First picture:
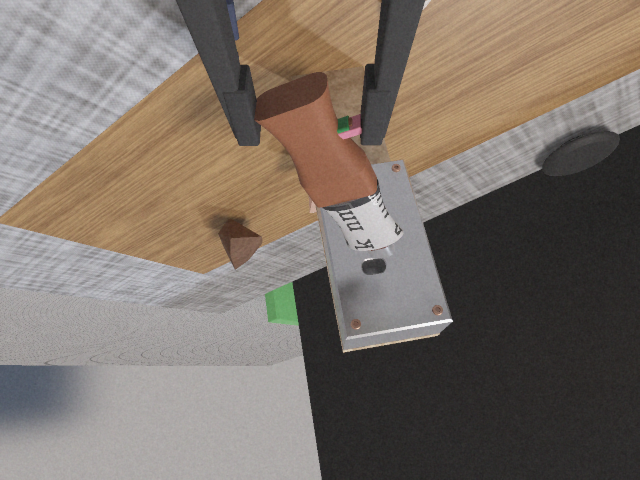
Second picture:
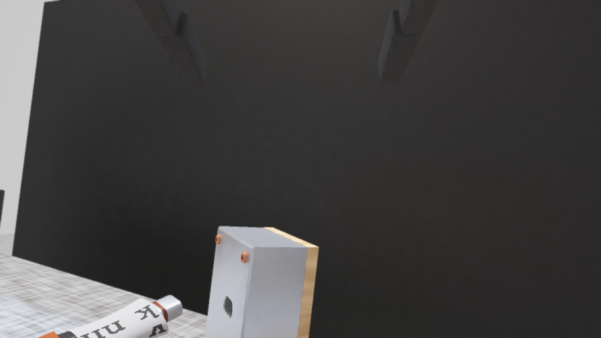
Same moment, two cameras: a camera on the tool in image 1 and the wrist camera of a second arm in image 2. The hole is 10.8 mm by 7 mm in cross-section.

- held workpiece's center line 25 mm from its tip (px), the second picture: [112, 334]
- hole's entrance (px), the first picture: [374, 266]
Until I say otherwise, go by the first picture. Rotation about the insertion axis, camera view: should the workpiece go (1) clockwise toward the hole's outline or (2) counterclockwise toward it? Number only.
2
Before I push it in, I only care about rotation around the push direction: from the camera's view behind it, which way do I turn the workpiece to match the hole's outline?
Counterclockwise
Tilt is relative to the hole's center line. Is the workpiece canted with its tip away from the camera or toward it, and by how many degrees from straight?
Tip toward the camera, 2.3°
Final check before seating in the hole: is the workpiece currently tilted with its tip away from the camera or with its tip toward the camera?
It is tilted with its tip 2.3° toward the camera.
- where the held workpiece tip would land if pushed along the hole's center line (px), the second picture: [227, 301]
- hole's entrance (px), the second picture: [227, 307]
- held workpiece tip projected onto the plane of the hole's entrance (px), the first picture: [376, 270]
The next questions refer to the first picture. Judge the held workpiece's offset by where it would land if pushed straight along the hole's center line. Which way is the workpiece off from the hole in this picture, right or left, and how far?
Right, 1.7 mm
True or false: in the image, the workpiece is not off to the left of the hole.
True
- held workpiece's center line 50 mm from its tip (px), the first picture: [333, 170]
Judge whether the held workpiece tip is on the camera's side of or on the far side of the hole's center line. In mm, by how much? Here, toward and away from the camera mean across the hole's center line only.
camera's side, 1.5 mm
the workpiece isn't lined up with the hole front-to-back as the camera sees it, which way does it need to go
back, away from the camera
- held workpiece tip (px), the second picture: [175, 304]
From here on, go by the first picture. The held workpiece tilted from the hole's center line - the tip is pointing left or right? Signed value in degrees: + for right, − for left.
25.6
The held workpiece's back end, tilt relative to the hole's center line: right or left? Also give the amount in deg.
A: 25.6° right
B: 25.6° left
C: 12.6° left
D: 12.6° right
B
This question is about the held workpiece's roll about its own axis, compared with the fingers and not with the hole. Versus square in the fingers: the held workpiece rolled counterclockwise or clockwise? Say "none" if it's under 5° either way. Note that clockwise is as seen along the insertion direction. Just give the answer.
none
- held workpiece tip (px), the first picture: [382, 251]
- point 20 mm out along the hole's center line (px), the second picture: [179, 310]
